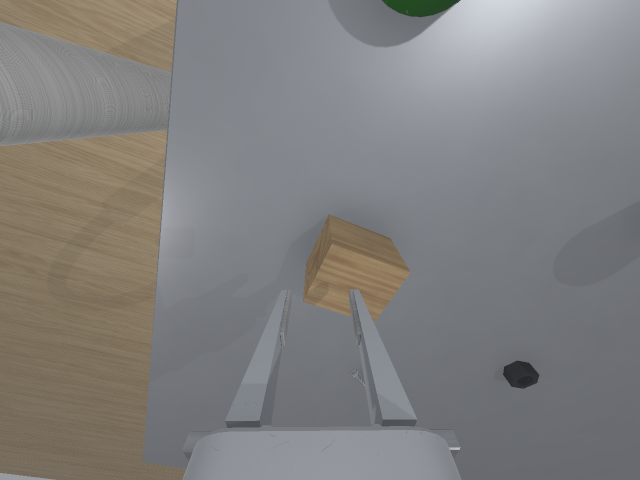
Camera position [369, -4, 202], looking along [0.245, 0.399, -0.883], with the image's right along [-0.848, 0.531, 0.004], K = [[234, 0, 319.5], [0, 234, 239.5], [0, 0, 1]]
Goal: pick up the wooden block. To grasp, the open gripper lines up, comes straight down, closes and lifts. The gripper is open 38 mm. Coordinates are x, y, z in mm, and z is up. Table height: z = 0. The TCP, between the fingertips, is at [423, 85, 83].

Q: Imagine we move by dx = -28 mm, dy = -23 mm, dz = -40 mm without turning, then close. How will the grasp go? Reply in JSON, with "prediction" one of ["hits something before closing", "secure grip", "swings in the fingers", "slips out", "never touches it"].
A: {"prediction": "never touches it"}

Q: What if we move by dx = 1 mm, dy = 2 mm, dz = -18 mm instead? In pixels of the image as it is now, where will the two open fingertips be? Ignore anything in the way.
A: [294, 280] and [346, 280]

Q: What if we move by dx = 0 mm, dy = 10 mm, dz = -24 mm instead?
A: [302, 282] and [352, 282]

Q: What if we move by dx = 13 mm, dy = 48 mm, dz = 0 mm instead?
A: [314, 343] and [364, 343]

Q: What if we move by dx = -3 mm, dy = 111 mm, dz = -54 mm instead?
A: [360, 329] and [396, 328]

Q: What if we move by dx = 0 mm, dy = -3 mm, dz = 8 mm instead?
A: [286, 300] and [348, 300]

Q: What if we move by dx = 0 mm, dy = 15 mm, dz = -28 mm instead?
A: [305, 283] and [354, 283]

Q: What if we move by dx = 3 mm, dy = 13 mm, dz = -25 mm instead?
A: [301, 286] and [349, 286]
